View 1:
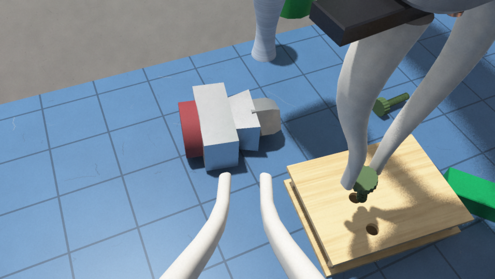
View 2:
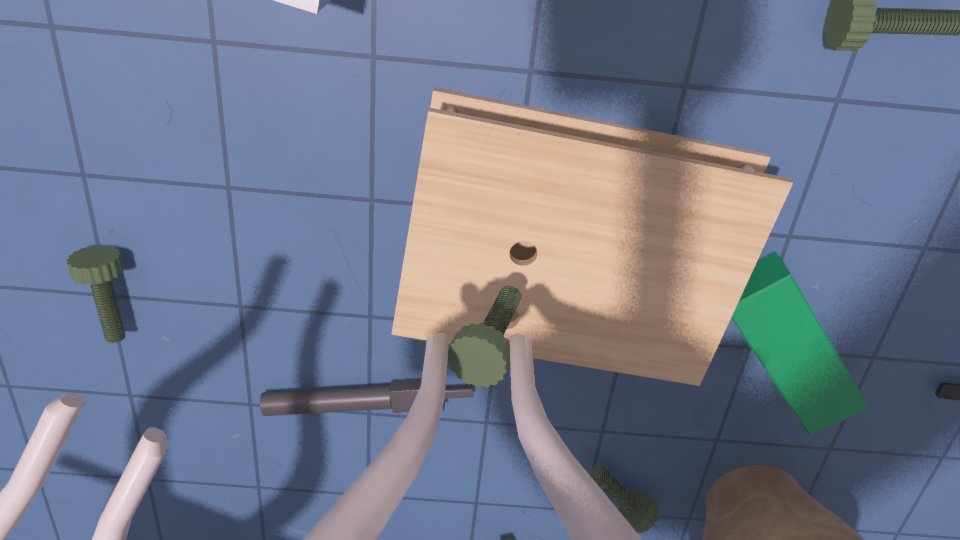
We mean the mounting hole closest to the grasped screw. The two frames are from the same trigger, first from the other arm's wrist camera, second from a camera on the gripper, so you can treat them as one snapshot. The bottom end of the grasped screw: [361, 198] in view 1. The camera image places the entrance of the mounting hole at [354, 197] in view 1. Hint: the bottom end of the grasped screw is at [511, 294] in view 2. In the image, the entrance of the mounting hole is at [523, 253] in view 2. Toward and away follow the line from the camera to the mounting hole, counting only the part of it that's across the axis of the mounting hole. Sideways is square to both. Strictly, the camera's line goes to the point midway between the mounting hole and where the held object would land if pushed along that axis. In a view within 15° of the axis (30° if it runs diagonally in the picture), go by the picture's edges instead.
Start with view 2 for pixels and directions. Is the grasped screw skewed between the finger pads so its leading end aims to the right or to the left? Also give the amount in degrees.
Right, 17°

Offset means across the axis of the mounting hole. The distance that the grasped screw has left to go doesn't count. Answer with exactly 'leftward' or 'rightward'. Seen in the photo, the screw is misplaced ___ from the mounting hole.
leftward

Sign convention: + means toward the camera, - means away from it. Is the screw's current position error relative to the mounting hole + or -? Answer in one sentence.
The error is -.

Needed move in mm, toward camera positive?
6 mm

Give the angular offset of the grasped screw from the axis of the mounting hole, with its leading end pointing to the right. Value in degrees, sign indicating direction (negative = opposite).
+17

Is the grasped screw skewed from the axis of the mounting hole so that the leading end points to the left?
No
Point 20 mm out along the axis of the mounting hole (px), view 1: [363, 180]
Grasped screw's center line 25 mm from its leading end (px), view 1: [363, 181]
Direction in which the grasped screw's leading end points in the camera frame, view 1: [0.21, 0.48, 0.85]
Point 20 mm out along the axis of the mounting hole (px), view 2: [526, 293]
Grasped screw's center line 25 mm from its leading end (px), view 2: [482, 350]
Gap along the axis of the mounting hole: 11 mm
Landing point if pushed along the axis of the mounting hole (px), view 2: [510, 272]
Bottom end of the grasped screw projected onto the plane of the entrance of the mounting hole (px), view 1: [356, 207]

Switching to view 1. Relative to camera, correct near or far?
Far
